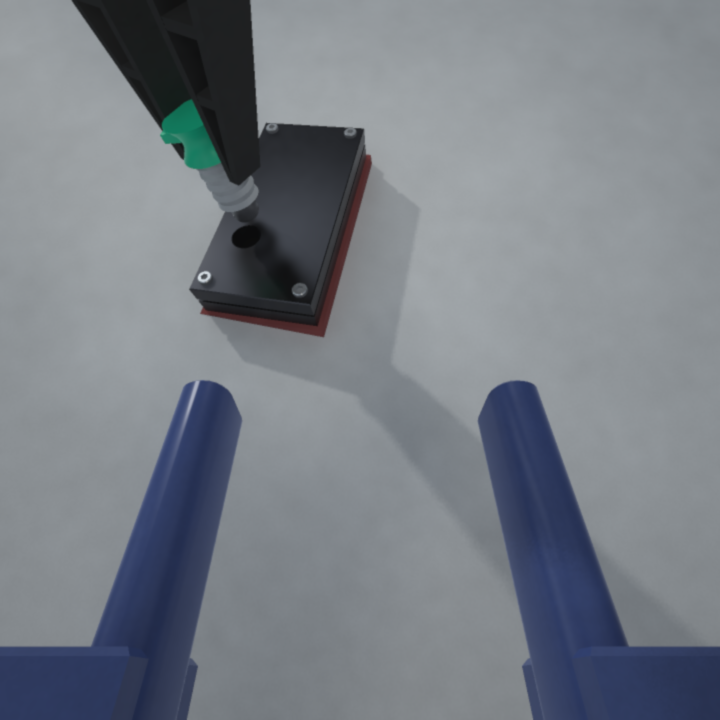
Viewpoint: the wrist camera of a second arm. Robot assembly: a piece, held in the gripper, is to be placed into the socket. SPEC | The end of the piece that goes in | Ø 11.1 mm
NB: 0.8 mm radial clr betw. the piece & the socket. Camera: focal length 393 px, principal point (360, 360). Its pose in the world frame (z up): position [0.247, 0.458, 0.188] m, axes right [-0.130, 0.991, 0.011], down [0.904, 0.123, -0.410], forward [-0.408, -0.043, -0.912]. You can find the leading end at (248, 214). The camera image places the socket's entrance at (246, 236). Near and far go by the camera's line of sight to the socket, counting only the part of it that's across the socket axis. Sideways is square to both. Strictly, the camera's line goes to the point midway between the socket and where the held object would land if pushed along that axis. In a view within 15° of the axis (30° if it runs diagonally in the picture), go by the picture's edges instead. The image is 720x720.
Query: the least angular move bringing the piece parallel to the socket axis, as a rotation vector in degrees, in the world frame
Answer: [-8, 4, 0]
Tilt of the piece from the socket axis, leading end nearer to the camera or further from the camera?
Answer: nearer
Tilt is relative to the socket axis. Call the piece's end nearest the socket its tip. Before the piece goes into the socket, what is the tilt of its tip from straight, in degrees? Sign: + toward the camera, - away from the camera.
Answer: +8°
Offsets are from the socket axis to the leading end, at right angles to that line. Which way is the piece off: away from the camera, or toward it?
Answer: away
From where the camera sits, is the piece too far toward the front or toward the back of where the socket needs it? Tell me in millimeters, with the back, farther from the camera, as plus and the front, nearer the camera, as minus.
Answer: +6.7 mm
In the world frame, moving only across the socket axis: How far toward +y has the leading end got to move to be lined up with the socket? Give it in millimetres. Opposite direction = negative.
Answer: -0.2
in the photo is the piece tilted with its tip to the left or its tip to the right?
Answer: right
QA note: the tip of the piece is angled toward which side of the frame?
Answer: Right
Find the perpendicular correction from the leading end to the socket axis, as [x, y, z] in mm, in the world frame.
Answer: [8.1, -0.2, 0.0]
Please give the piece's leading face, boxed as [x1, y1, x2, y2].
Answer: [237, 206, 258, 222]
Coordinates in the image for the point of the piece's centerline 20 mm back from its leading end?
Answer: (224, 171)
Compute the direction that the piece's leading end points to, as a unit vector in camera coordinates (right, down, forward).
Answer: [0.21, 0.49, 0.84]
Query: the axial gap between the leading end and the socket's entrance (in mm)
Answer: 4.3 mm
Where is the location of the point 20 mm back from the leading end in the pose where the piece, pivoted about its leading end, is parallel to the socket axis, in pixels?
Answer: (229, 173)
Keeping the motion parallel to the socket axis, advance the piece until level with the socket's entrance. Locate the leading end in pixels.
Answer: (251, 222)
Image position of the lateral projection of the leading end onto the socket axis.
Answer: (242, 229)
